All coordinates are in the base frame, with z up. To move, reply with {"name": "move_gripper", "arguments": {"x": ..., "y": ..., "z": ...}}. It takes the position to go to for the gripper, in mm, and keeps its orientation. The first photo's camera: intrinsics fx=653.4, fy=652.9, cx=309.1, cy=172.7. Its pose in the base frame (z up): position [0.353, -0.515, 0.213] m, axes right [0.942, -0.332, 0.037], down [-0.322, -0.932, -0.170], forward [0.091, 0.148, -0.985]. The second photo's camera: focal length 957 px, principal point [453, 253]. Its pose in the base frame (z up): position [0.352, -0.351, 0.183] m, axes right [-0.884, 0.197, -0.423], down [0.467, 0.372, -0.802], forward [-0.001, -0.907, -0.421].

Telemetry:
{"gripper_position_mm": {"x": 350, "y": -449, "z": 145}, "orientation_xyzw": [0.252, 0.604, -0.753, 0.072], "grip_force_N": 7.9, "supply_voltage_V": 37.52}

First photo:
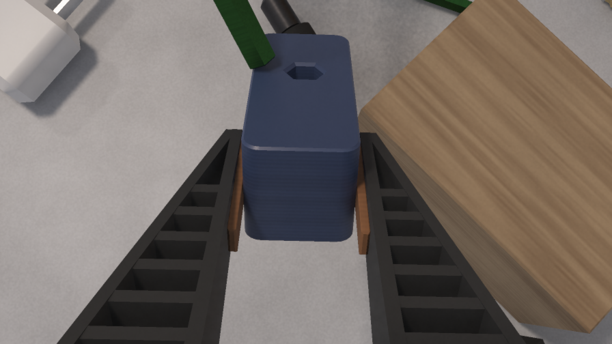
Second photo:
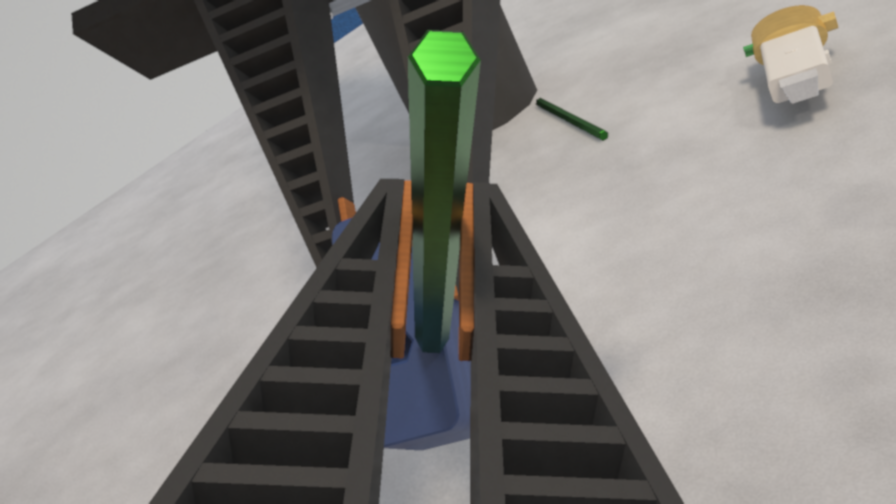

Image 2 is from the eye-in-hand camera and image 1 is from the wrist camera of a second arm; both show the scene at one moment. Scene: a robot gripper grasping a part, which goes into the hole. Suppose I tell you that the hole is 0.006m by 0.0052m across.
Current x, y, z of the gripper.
{"x": 350, "y": -449, "z": 145}

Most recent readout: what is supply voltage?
37.52 V
